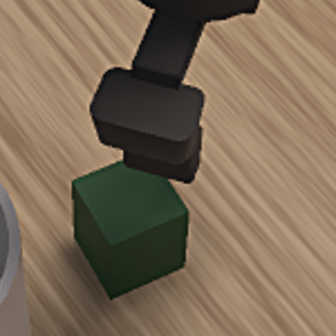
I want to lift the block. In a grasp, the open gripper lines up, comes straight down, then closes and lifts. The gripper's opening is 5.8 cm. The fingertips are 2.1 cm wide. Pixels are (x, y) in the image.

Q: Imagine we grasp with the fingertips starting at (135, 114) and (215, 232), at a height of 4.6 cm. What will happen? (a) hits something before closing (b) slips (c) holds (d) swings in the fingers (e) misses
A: e
